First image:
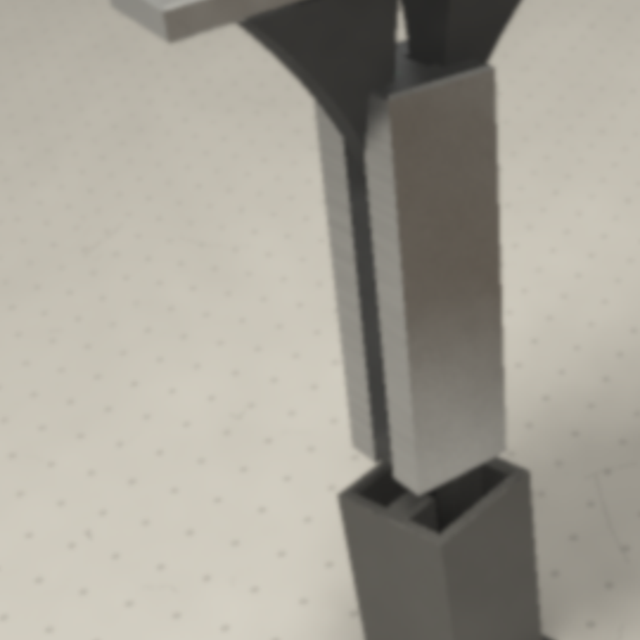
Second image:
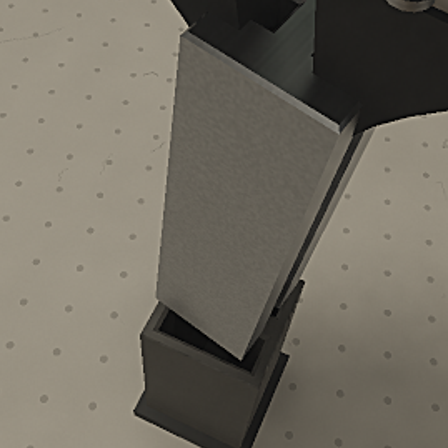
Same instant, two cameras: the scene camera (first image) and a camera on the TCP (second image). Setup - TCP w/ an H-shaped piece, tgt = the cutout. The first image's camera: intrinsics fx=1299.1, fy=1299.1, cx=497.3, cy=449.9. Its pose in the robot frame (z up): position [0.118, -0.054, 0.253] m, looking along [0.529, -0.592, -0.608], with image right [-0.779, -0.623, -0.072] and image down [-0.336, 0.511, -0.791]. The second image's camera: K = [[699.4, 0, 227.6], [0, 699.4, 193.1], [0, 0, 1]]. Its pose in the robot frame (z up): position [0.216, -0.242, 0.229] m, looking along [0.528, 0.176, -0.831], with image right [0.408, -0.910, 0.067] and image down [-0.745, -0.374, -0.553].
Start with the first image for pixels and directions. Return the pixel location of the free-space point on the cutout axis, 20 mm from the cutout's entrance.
(424, 412)

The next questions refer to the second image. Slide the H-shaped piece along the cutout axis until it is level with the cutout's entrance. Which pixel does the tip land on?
(225, 306)

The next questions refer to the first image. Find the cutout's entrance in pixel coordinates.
(433, 481)

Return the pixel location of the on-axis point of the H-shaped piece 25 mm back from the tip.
(422, 357)

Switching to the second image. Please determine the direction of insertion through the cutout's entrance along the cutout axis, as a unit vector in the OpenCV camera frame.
[-0.07, 0.55, 0.83]

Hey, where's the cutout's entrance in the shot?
(225, 306)

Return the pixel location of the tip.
(227, 291)

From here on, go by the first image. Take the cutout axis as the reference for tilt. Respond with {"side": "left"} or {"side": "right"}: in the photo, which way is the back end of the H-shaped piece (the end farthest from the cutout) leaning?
{"side": "right"}

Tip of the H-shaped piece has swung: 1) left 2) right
1

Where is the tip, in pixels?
(429, 451)

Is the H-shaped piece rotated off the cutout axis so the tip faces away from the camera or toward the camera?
Toward

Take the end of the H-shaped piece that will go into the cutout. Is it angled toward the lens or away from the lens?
Toward the lens

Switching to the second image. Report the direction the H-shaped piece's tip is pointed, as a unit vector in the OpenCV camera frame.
[-0.13, 0.52, 0.84]

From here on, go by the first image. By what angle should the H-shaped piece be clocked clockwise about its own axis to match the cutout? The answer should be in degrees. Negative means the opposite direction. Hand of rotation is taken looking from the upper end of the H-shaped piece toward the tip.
-11

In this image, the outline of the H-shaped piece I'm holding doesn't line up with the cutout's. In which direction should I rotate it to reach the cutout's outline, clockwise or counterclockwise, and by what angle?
Counterclockwise, 11°.

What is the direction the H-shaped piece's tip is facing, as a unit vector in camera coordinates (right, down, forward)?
[0.03, 0.82, 0.57]

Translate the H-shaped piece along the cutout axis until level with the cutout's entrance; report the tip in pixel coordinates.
(433, 481)

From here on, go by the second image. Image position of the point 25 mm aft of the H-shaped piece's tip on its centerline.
(242, 244)
